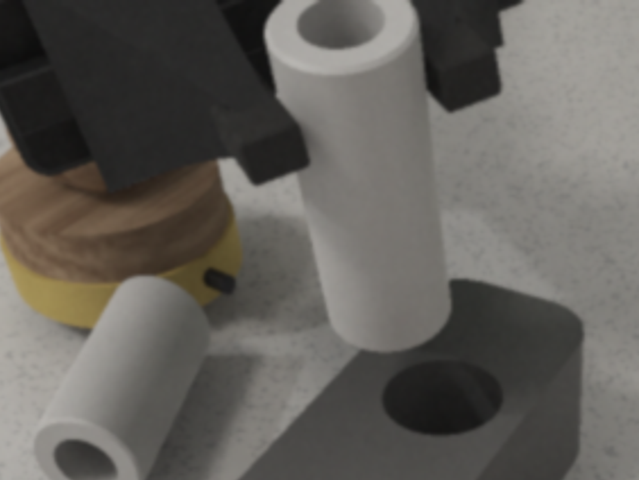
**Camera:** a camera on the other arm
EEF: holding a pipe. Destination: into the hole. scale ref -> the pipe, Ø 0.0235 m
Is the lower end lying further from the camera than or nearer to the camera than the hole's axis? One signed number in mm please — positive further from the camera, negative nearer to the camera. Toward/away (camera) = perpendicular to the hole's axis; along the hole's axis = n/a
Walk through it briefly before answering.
Lower end at [389, 307], hole at [442, 396]
Gap along the axis ≈ 16.8 mm
Pushed straight in, it lands at [397, 383]
Its miss has a component of 16.2 px further from the camera
Scale that way ≈ 3.05 px/mm
Offset = 16.2 / 3.05 = 5.3 mm
Answer: +5.3
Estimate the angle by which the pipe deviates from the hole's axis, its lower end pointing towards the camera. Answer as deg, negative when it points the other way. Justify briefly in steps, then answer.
If it were straight, the pipe would be seen about 58° from end-on
It's seen about 50° from end-on
Its upper end leans 58 - 50 = 8° nearer to the camera, so its lower end points further from the camera
Answer: -8
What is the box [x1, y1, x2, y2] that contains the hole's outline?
[382, 360, 503, 435]
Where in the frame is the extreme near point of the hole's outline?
[446, 435]
